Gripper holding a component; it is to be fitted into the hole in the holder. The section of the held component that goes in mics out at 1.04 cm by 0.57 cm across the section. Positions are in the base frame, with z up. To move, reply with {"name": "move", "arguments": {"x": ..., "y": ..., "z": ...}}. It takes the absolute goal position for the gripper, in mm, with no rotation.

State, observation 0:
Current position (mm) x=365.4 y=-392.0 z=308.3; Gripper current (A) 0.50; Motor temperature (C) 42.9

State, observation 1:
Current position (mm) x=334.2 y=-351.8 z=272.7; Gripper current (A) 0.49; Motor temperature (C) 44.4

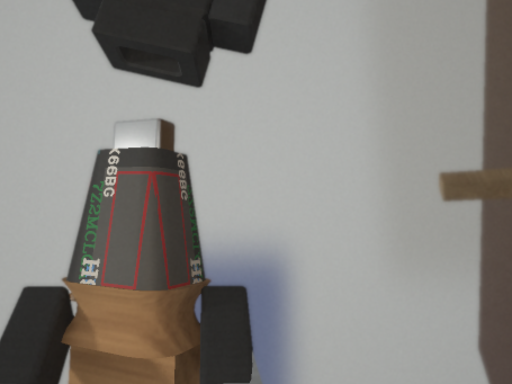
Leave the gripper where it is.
{"name": "move", "arguments": {"x": 334.2, "y": -351.8, "z": 272.7}}
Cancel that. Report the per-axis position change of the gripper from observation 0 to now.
x=-31.2 y=40.2 z=-35.6
